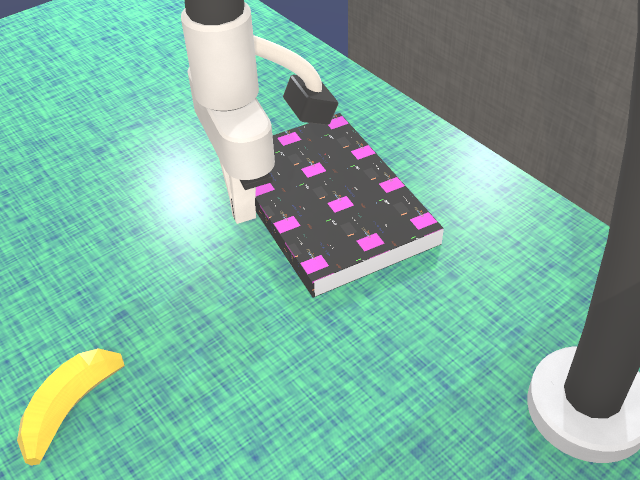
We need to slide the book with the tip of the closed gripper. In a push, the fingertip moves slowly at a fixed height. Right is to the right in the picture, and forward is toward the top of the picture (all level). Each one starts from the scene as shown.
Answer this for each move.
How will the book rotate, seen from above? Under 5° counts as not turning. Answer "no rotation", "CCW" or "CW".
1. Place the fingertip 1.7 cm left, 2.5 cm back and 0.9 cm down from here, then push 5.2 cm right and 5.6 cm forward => CW
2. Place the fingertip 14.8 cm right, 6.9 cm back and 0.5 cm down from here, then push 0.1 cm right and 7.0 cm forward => CCW
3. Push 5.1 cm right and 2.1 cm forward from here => no rotation
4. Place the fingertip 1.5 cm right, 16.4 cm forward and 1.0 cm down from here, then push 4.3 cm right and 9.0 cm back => no rotation
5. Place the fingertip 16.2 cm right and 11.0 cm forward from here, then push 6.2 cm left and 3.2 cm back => CCW
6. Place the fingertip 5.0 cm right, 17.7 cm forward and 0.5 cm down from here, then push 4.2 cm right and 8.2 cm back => CW
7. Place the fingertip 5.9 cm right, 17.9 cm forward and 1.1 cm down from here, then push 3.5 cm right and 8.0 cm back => CW
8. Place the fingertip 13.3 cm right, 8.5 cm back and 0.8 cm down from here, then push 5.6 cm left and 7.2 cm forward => CW
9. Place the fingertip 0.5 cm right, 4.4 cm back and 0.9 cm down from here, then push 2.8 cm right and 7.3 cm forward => CW
